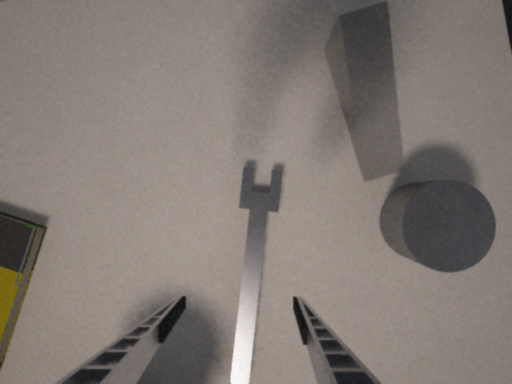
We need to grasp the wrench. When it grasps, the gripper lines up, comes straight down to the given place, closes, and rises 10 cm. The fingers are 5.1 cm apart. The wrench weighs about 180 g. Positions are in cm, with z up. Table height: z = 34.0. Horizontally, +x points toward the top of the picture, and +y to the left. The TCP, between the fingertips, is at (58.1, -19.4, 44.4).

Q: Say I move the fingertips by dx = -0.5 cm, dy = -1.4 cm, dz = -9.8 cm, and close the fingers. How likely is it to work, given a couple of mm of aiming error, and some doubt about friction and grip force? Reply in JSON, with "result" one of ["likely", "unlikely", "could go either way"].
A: {"result": "could go either way"}
